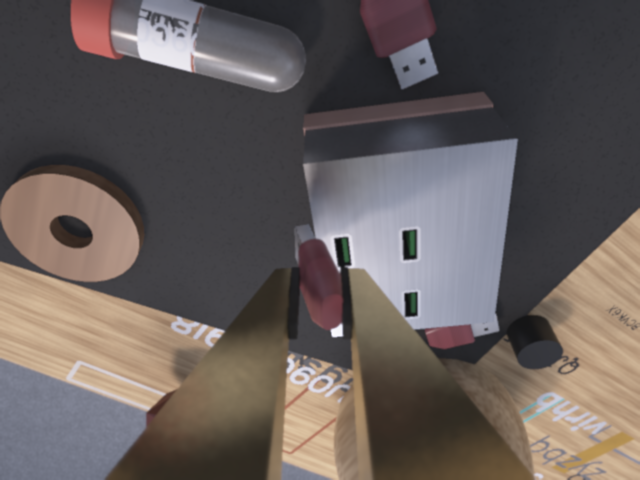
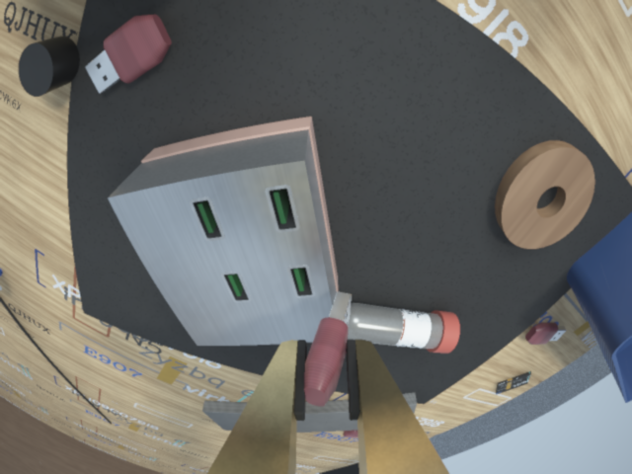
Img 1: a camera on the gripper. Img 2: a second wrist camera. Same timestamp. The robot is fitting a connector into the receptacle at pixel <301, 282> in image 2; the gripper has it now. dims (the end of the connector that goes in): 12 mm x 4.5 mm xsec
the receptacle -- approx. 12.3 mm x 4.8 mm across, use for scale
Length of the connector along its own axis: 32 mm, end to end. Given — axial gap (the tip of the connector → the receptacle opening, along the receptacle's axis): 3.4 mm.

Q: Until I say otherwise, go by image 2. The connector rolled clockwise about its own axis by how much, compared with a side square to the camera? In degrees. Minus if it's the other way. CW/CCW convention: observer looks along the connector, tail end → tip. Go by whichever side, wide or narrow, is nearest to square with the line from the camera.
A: -9

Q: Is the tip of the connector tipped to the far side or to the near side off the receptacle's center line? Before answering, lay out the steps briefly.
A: If it were straight, the connector would be seen about 50° from end-on
It's seen about 52° from end-on
Its tail end leans 52 - 50 = 2° to the far side, so its tip points to the near side
Answer: Near side

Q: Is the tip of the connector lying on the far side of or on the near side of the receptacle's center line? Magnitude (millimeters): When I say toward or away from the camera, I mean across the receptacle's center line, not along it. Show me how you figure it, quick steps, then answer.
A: Image 2: tip at [343, 304], receptacle at [301, 282]
Image 1: tip at [302, 241], receptacle at [342, 252]
Let g be the gap along the axis, d the offset away from image 2's camera, and s the offset to the right in image 2
s ≈ 12.9 mm
In image 2 it looks 6.2 mm out along the axis: 0.72 g + 0.7 d - 0.06 s = 6.2
In image 1 it looks -4.1 mm out along the axis: 0.62 g - 0.78 d - 0.08 s = -4.1
Solving: g = 3.3 mm, d = 6.6 mm
Answer: Far side, 6.6 mm

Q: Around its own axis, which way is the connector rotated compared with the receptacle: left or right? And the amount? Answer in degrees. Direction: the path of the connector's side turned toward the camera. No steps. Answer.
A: Right, 7°

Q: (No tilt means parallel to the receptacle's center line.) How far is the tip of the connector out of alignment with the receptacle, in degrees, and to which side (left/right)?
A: 15 degrees, right

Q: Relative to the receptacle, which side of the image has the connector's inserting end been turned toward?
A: Right
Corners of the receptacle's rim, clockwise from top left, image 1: [333, 237], [348, 236], [352, 265], [337, 267]
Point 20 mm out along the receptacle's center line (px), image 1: [345, 295]
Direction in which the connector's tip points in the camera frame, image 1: [-0.27, -0.56, 0.79]
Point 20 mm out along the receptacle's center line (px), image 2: [298, 335]
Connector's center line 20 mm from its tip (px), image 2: [327, 358]
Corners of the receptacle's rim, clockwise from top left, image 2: [290, 268], [305, 266], [312, 294], [298, 296]
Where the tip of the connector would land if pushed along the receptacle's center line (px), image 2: [343, 296]
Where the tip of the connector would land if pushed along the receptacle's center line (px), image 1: [302, 234]
